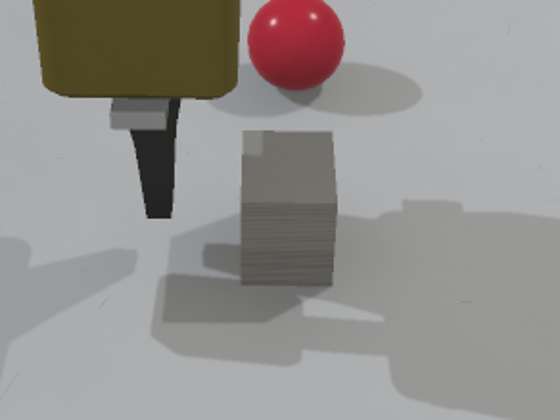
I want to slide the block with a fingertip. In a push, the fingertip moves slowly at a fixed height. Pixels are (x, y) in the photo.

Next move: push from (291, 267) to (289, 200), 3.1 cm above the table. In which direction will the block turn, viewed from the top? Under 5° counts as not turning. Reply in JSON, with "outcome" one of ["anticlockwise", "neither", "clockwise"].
{"outcome": "neither"}
